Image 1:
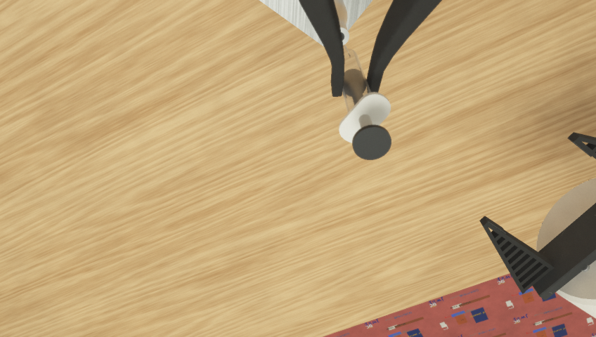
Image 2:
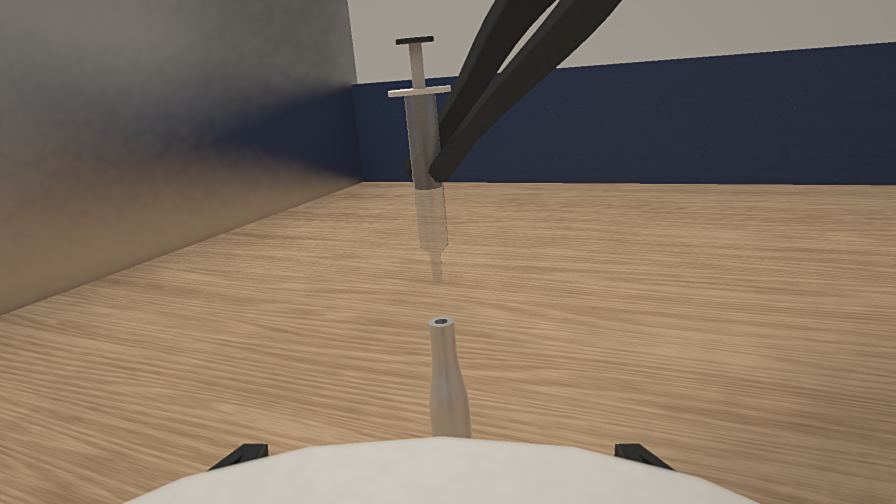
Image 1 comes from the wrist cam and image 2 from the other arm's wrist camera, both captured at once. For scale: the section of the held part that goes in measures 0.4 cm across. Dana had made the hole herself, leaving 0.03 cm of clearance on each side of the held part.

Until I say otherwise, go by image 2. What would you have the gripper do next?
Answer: It's lined up and straight, so slide it straight in.
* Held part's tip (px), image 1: (343, 48)
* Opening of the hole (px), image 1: (339, 36)
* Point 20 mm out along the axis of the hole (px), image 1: (344, 52)
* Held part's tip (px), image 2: (437, 281)
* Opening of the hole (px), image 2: (441, 321)
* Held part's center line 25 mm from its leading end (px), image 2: (430, 210)
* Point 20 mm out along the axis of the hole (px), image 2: (436, 266)
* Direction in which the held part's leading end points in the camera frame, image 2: [0.09, 0.95, 0.29]
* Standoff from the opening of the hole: 14.6 mm
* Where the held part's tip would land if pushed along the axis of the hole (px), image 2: (441, 321)
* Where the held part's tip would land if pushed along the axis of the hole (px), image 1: (339, 36)
